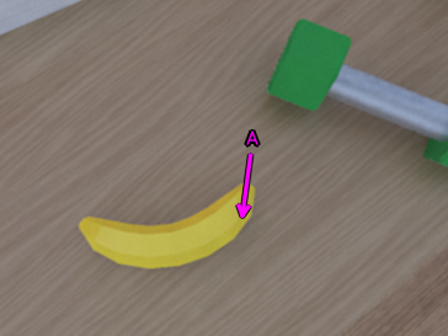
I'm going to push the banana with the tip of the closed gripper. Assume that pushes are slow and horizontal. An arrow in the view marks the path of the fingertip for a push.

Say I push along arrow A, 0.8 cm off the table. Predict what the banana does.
It slides, and turns clockwise by about 20° (seen from above).

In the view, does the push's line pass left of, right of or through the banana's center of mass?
Right of it

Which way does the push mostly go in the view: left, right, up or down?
down

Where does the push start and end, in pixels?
From [250, 155] to [242, 215]
